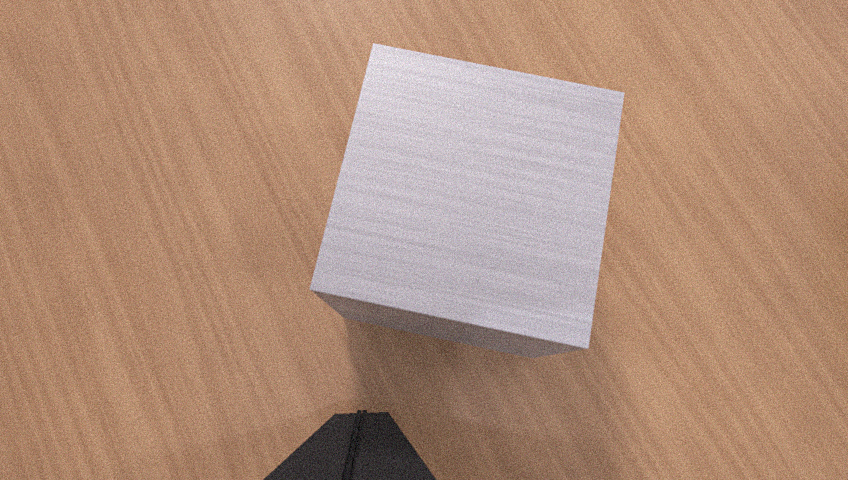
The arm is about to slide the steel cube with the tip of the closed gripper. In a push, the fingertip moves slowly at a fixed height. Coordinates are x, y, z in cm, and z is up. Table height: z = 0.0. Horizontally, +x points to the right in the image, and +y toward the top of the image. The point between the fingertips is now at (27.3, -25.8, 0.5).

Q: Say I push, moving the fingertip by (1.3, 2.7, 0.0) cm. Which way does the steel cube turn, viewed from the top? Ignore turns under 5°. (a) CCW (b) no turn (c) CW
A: b

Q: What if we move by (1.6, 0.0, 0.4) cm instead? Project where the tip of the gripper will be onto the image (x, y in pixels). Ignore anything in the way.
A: (452, 435)

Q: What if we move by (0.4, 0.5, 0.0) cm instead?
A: (385, 403)

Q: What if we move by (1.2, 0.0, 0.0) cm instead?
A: (426, 433)
